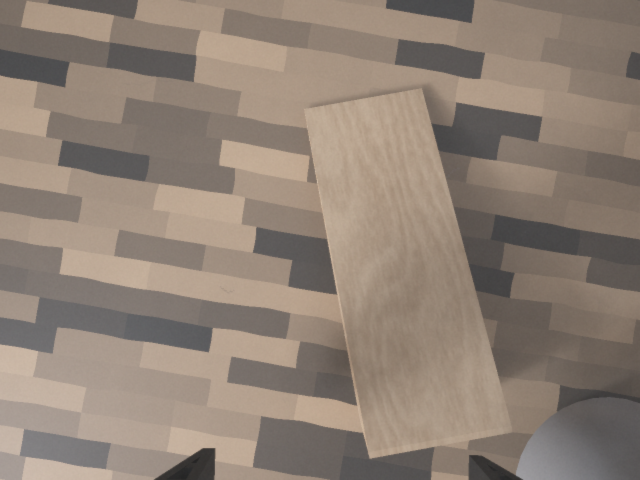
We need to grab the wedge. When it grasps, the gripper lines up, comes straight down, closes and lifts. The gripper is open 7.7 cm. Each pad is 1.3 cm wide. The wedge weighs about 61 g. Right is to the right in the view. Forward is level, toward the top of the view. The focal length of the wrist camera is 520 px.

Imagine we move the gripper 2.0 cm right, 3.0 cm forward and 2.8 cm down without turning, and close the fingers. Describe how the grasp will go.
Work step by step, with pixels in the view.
Open fingertips: (287, 350) and (501, 356)
Their height above the table: 0.7 cm
Way in: clear.
The fingers overlap it by 2.7 cm from their tips.
Width at the pads: 4.6 cm
Once gripped, the pads press on it about 10° from head-on.
Weight: about 61 g
Center of mass: (403, 300), 2.0 cm horizontally from the middle of where it's gripped
The pads can hold that.
Answer: It's held firmly, and lifts cleanly.
